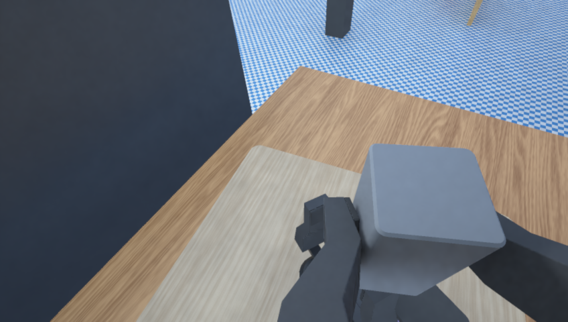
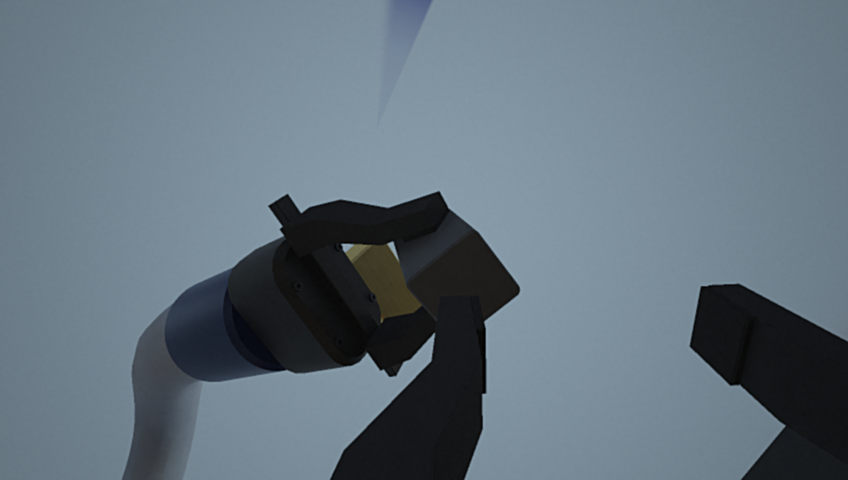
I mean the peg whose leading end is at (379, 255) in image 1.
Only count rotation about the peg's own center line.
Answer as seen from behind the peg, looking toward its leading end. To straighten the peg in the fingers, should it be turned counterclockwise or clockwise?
Counterclockwise

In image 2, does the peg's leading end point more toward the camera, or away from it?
Toward

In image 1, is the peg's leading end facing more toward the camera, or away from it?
Away

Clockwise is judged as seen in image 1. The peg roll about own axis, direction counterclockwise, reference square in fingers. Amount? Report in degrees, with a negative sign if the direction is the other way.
-8

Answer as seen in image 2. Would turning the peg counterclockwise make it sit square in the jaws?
No
